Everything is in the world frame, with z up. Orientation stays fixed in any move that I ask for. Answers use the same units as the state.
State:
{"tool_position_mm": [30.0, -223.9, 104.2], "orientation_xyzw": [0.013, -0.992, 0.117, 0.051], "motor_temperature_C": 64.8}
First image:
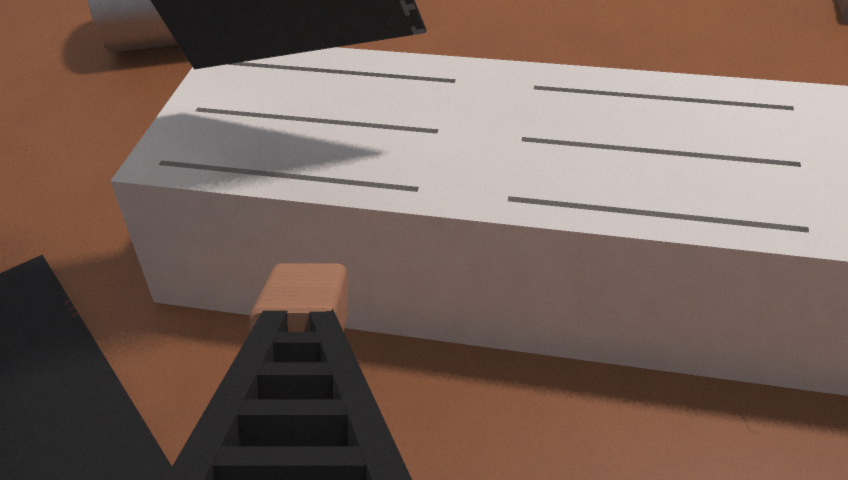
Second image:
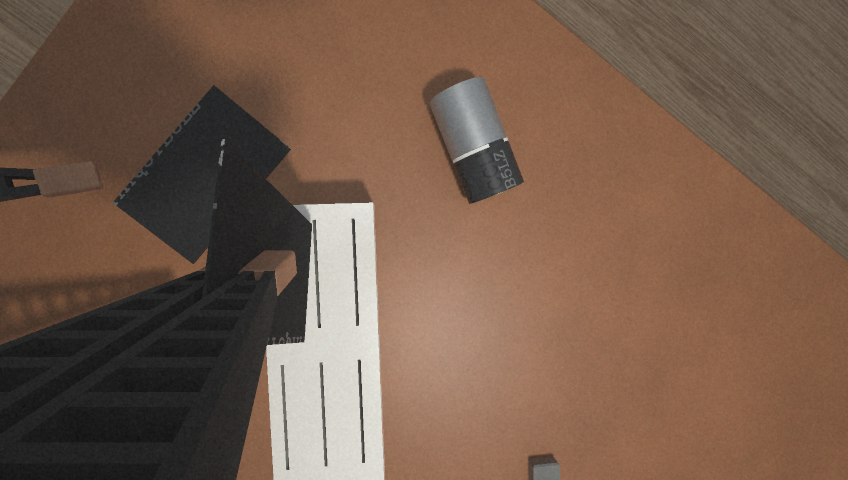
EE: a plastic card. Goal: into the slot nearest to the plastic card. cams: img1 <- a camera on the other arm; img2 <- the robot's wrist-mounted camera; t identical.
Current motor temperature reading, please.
64.8 C
